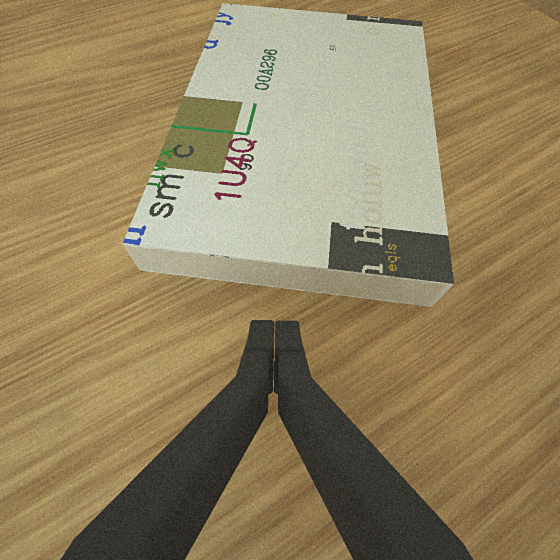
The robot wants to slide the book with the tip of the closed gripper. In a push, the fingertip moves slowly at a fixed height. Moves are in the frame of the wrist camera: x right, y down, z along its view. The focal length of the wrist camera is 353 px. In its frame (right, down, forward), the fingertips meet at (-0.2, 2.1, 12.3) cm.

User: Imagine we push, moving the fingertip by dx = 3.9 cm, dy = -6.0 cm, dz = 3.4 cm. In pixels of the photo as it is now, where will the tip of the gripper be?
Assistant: (362, 192)

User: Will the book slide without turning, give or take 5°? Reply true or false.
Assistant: false

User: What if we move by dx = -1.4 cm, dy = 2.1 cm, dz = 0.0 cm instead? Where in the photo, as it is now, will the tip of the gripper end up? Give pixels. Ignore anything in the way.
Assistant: (234, 401)

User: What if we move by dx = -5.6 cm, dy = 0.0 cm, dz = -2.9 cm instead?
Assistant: (61, 360)

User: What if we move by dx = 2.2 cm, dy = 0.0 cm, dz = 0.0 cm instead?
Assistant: (338, 341)

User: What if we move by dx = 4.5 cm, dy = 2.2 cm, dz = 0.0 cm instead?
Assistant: (402, 403)

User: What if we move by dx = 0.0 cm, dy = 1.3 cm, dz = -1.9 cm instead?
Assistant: (273, 398)
